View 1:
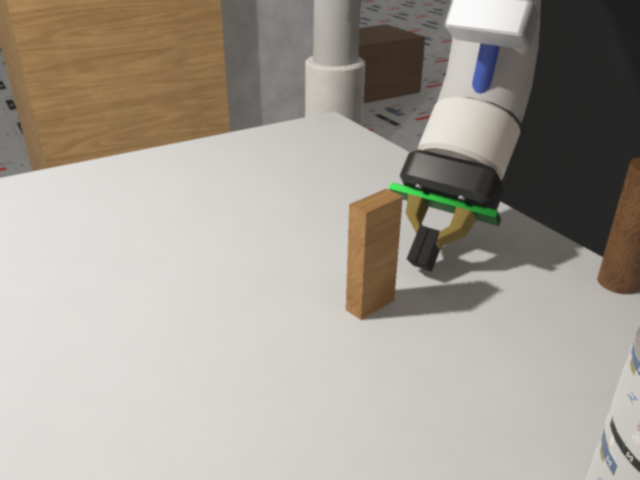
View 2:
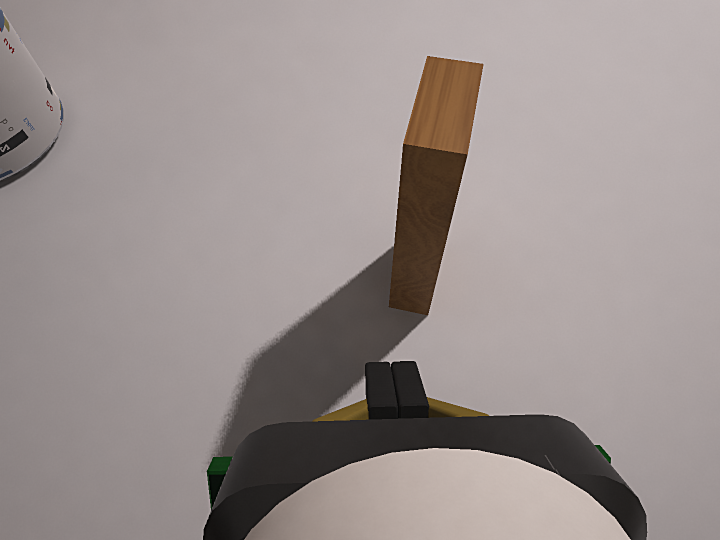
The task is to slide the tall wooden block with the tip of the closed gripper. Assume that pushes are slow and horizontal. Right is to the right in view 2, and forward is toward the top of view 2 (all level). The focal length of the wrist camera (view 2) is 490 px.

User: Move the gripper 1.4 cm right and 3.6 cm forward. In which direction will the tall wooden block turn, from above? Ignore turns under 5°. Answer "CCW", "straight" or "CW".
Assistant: CCW

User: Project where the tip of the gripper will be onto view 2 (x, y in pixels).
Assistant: [426, 292]

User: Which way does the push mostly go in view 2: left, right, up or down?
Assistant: up
